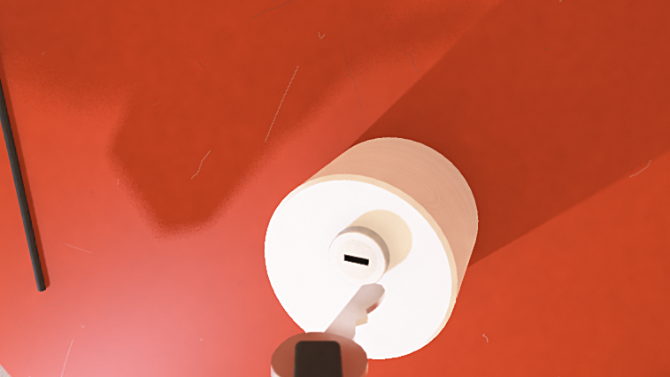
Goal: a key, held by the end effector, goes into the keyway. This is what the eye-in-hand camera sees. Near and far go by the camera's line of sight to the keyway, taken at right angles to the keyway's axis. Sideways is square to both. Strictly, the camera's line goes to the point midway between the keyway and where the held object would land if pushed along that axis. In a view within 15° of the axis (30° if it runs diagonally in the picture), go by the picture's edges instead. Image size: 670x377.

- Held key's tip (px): (377, 286)
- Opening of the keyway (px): (356, 259)
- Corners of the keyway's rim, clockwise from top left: (343, 253), (369, 259), (368, 266), (343, 260)
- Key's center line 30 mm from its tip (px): (342, 334)
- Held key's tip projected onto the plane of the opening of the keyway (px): (383, 276)
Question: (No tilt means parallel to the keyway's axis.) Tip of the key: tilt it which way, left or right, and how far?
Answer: 2.9° to the left
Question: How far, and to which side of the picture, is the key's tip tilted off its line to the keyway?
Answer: 2.9° to the right
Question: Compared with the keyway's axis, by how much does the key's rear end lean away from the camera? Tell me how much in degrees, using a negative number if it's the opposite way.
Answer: -0.5
